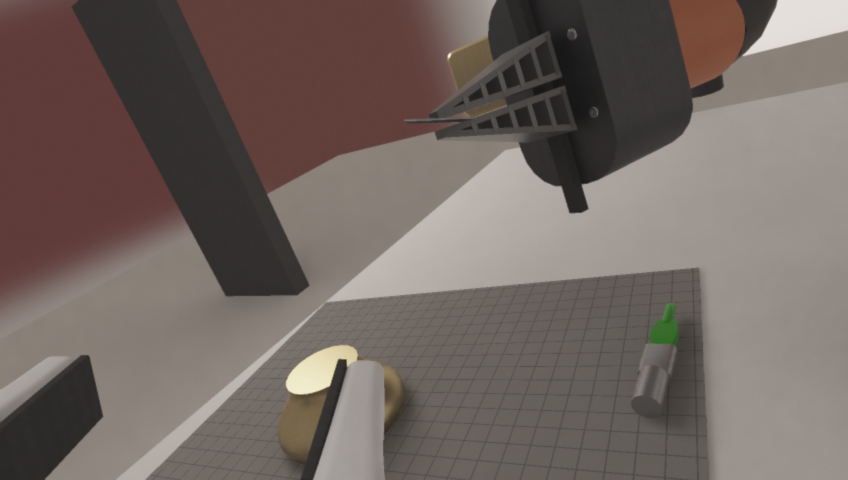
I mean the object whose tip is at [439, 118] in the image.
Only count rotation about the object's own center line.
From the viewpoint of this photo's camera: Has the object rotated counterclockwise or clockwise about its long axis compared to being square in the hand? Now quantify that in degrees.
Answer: Clockwise, 17°

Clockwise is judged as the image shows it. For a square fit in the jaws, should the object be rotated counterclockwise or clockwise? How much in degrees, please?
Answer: Counterclockwise, 17°

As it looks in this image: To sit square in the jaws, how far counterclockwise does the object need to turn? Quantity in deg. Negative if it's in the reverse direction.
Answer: 17
